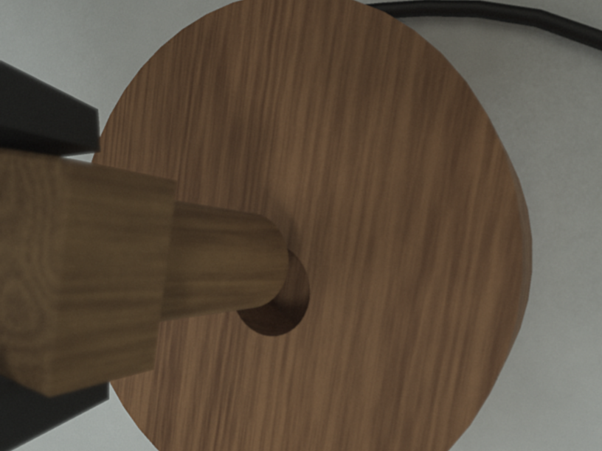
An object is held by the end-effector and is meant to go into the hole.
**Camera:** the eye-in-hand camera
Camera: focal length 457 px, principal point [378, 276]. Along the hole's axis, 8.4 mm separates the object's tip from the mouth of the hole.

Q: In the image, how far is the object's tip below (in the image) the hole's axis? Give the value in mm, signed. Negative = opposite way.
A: -6.3

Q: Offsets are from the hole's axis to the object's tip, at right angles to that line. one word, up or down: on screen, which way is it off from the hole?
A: up

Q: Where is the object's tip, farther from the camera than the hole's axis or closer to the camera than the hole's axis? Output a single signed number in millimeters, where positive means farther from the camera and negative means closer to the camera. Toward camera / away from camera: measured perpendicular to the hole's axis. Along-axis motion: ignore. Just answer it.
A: -1.5

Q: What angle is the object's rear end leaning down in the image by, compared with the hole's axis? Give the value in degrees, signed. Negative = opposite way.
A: -1

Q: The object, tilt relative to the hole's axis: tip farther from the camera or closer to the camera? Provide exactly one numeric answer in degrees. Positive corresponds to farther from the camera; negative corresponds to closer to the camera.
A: 0
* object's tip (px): [247, 260]
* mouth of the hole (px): [269, 290]
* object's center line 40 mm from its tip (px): [20, 259]
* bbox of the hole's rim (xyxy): [231, 243, 310, 336]
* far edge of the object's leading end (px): [210, 264]
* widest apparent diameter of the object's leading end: 95 px
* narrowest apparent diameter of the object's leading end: 78 px
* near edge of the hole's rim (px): [309, 287]
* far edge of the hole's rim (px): [231, 292]
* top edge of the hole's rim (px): [265, 243]
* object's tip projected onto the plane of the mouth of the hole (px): [272, 259]
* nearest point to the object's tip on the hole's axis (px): [244, 293]
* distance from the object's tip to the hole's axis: 6.5 mm
